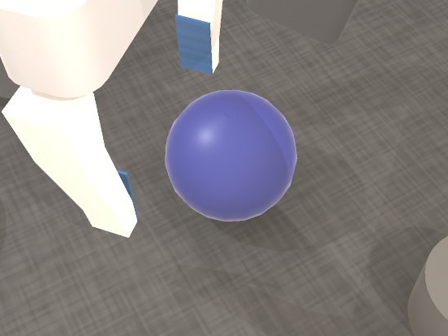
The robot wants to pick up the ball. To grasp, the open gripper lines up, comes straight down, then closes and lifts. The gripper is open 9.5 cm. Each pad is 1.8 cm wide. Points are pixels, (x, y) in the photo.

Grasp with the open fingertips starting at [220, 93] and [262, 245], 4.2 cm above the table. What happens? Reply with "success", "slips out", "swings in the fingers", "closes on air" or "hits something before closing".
success
